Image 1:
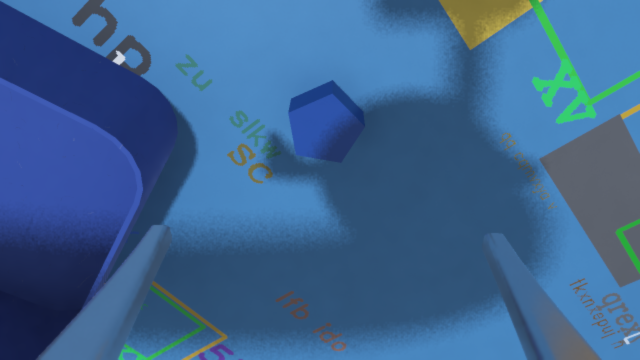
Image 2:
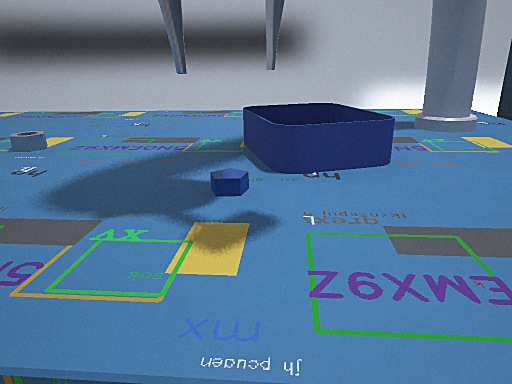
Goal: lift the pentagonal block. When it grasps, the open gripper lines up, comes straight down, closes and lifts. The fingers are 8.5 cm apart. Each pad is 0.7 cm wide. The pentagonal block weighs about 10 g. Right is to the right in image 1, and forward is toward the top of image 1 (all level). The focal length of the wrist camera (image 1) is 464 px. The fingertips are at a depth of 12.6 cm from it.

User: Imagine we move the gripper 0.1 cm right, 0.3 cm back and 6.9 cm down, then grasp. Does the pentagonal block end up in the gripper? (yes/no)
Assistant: no

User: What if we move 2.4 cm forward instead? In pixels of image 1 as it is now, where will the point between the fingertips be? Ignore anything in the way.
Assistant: (326, 162)

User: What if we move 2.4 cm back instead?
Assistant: (325, 298)

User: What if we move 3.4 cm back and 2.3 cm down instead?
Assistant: (326, 269)

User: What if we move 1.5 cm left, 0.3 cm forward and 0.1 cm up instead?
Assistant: (271, 231)

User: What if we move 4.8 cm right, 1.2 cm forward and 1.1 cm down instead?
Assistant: (500, 179)

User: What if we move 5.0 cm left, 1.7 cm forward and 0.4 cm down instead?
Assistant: (135, 173)
